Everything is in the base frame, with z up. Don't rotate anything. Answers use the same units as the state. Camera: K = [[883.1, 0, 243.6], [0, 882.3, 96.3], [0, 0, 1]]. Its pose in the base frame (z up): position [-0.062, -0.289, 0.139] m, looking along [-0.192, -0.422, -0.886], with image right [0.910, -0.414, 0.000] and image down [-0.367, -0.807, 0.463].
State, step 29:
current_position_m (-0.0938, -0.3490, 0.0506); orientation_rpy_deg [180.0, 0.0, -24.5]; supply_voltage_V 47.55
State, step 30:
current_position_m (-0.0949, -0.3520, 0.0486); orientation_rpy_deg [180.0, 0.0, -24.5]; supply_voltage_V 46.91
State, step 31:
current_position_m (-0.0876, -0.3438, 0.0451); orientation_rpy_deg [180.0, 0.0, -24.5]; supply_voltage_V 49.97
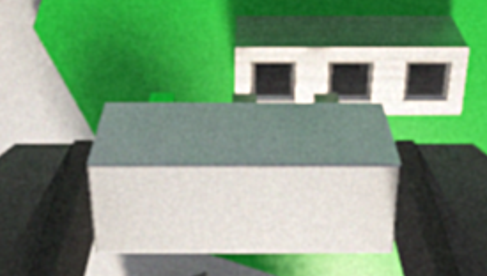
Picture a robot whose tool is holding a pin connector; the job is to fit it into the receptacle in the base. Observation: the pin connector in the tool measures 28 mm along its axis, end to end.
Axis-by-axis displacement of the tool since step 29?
(0.0062, 0.0052, -0.0055)
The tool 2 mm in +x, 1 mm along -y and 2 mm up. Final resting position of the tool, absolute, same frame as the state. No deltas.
(-0.0856, -0.3448, 0.0471)
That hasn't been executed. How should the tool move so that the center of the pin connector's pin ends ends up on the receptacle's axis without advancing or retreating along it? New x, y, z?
(-0.0725, -0.3506, 0.0451)
